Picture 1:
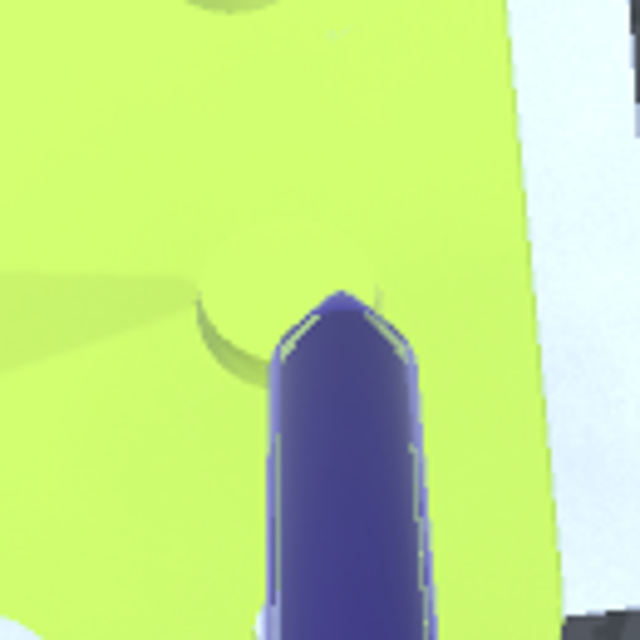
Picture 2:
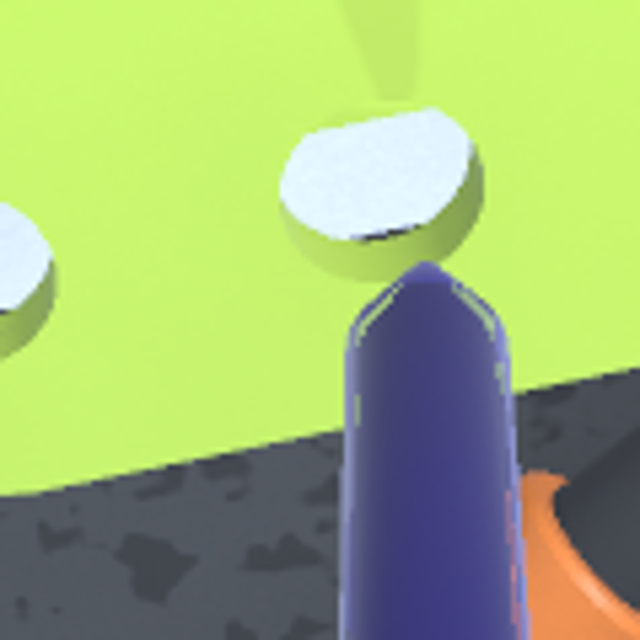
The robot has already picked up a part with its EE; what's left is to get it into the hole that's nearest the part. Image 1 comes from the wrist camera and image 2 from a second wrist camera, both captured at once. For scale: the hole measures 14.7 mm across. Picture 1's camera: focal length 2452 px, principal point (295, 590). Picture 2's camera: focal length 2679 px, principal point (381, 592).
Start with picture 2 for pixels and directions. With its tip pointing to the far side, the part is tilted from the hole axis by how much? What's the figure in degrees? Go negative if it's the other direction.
3

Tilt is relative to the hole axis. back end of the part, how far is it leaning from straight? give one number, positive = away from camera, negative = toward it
-3°

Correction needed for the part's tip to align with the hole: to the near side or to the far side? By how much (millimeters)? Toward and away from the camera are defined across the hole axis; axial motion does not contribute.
4.3 mm to the near side

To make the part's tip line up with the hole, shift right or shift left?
Left

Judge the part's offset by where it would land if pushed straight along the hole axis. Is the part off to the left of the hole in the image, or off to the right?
It's off to the right.

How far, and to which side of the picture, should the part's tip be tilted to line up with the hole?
8° to the left

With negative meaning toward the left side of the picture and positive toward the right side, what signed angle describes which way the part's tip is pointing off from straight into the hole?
+8°
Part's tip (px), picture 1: (341, 306)
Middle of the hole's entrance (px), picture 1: (288, 306)
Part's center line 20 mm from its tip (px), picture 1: (345, 451)
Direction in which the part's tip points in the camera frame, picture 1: [0.00, -0.60, 0.80]
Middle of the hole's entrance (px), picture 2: (382, 193)
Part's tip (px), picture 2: (425, 278)
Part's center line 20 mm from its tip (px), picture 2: (429, 435)
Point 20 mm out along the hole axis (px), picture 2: (427, 342)
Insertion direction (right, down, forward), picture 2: [-0.14, -0.60, 0.79]
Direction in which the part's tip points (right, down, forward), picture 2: [0.00, -0.60, 0.80]
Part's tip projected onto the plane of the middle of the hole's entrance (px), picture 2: (413, 239)
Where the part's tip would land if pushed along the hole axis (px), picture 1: (338, 280)
